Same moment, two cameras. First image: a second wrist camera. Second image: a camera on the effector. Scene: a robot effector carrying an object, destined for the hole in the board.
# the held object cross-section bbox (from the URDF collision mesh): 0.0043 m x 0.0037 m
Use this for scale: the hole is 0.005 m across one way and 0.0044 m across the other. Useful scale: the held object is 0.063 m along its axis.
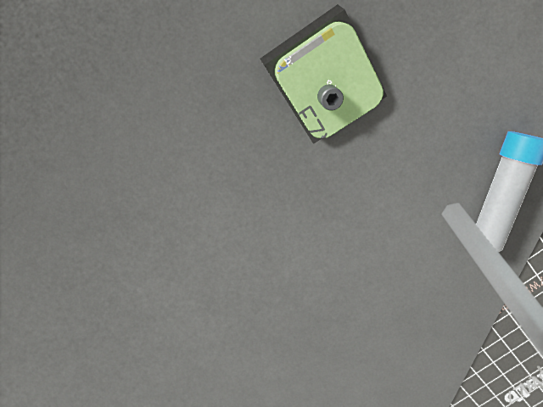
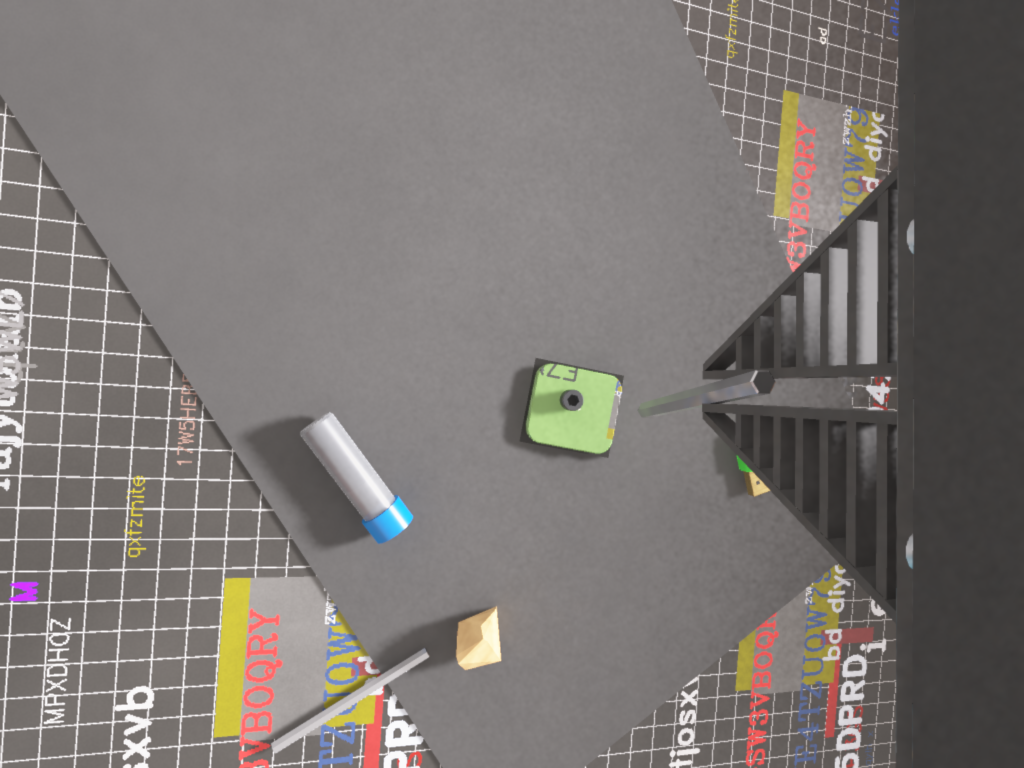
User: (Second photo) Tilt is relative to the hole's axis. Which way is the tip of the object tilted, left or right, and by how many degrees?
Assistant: Right, 2 degrees
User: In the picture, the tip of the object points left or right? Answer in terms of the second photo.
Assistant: right
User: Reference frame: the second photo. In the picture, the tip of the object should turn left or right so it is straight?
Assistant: left
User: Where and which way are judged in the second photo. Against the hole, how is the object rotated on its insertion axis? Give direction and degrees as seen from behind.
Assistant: Anticlockwise 10°
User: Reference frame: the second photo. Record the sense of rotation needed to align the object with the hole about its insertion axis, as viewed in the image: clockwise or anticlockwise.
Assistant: clockwise
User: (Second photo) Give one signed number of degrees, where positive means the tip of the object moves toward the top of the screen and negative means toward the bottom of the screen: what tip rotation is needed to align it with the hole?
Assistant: 7
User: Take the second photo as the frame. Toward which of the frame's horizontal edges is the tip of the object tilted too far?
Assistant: Toward the bottom edge
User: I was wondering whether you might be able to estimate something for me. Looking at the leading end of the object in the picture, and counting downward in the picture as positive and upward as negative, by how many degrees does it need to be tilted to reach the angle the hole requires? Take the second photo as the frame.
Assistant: -7°
